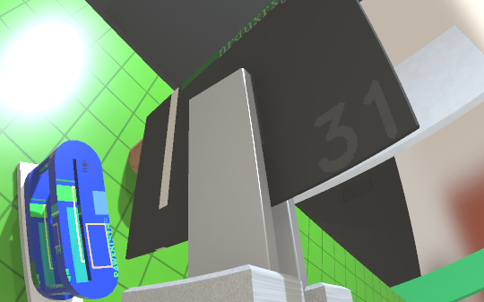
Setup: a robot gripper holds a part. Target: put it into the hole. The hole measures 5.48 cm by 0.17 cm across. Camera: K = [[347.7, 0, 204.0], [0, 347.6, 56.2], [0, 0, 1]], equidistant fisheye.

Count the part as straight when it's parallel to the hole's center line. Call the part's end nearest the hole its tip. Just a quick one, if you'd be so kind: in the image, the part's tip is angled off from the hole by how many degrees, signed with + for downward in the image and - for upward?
+3°
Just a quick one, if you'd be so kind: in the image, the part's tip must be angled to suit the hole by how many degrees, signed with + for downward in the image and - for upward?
-3°
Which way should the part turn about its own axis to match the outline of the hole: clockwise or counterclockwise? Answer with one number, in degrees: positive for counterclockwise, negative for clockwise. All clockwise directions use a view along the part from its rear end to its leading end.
19
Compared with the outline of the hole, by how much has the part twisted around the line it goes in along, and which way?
Clockwise, 19°.
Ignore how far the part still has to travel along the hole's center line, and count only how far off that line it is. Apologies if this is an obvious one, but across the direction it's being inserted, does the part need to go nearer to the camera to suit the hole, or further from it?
further
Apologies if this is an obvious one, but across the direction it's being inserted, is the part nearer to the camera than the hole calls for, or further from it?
nearer
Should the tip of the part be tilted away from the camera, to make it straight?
No
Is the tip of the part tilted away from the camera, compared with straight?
Yes
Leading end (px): (137, 181)
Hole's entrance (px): (80, 217)
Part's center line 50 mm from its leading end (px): (240, 108)
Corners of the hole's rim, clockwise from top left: (72, 160), (76, 160), (91, 278), (87, 279)
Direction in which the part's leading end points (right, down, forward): [-0.61, 0.58, 0.55]
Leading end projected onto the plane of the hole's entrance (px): (75, 212)
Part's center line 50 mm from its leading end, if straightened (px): (256, 113)
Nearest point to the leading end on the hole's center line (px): (143, 187)
